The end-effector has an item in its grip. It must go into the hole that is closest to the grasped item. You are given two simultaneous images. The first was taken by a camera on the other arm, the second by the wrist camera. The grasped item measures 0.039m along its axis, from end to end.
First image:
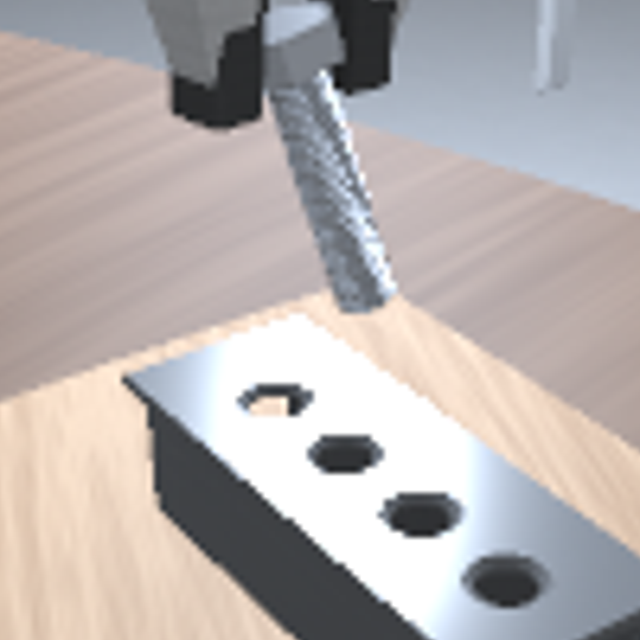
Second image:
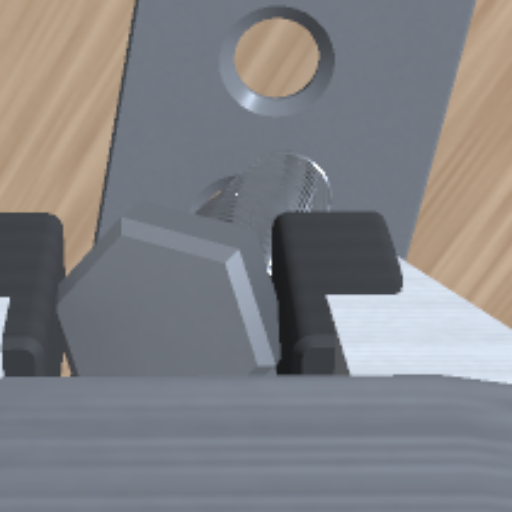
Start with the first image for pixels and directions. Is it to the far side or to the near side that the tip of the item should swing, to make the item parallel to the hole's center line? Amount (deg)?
3° to the near side

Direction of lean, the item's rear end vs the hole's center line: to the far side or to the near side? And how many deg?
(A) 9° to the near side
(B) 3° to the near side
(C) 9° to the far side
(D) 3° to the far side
B

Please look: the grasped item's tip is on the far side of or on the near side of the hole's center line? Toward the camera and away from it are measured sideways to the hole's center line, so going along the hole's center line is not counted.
near side
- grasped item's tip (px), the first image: (366, 298)
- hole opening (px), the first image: (344, 453)
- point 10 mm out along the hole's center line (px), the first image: (343, 390)
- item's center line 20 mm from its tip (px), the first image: (322, 163)
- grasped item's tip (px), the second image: (286, 196)
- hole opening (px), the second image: (276, 62)
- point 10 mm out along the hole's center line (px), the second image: (279, 93)
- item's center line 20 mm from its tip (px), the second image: (230, 255)
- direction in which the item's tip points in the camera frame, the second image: [0.27, -0.25, 0.93]
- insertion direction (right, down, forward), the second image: [0.04, -0.41, 0.91]
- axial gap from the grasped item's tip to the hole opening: 25 mm
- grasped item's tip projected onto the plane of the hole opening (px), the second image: (279, 102)
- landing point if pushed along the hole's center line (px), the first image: (367, 463)

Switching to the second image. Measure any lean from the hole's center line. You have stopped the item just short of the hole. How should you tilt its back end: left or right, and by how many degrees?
Right, 12°
